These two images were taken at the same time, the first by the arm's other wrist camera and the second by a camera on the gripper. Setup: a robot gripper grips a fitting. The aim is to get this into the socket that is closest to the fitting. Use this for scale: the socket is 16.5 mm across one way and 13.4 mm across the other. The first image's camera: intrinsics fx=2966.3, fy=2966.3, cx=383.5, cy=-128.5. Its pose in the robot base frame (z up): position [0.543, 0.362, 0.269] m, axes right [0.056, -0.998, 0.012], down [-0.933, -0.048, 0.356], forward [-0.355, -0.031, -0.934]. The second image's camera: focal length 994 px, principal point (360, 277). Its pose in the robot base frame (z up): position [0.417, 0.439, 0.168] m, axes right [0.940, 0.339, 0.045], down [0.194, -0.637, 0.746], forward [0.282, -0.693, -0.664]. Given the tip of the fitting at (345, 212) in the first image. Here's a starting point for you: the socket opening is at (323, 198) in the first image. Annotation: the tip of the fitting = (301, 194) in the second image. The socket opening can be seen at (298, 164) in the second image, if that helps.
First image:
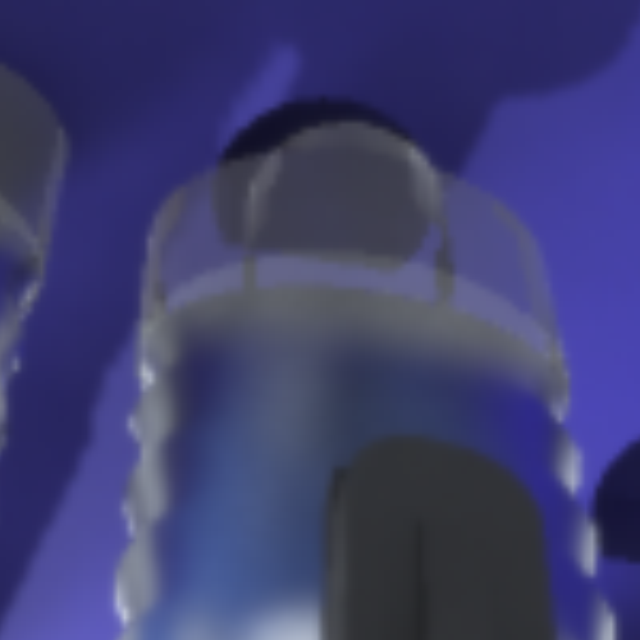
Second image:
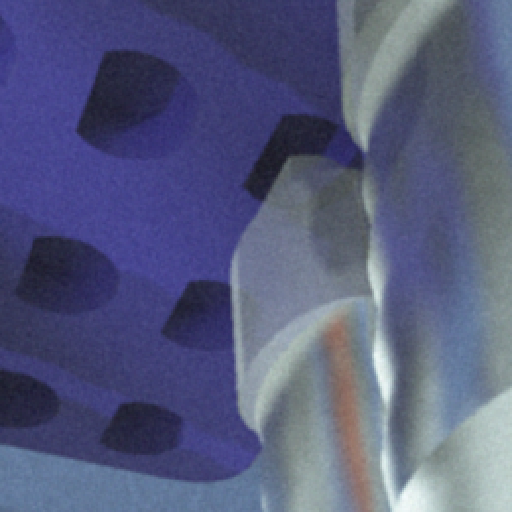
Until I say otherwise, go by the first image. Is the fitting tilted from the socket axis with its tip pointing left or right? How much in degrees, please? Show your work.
Tip at (345, 212)
30 mm back along its center line: (355, 394)
If it were straight, that would be at (345, 432)
The difference has a component of 9.1 px right
At about 15.87 px/mm, that's 9.1 / 15.87 = 0.6 mm
Its tail end leans asin(0.6 / 30) = 1° that way, so its tip points left
Answer: 1 degree left
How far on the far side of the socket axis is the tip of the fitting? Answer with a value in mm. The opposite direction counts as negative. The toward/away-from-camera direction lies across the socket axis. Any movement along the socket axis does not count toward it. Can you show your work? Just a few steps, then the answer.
The first image: tip at (345, 212), socket at (323, 198)
The second image: tip at (301, 194), socket at (298, 164)
Let g be the gap along the axis, d the offset away from the first image's camera, and s the offset to the right in the first image
s ≈ 1.7 mm
In the first image it looks 1.0 mm out along the axis: 0.46 g + 0.89 d - 0.01 s = 1.0
In the second image it looks 3.7 mm out along the axis: 0.67 g - 0.19 d + 0.72 s = 3.7
Solving: g = 3.5 mm, d = -0.7 mm
Answer: -0.7
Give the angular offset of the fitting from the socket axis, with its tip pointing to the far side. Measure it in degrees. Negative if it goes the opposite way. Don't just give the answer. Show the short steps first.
If it were straight, the fitting would be seen about 27° from end-on
It's seen about 22° from end-on
Its tail end leans 27 - 22 = 5° to the near side, so its tip points to the far side
Answer: 5
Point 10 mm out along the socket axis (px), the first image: (322, 263)
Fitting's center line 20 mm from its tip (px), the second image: (316, 320)
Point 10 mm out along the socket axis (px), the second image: (299, 220)
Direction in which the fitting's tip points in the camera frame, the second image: [-0.12, -0.77, 0.63]
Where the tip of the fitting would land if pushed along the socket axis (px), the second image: (301, 175)
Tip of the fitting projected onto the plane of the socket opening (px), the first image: (345, 189)
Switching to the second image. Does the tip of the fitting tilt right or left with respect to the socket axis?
Left
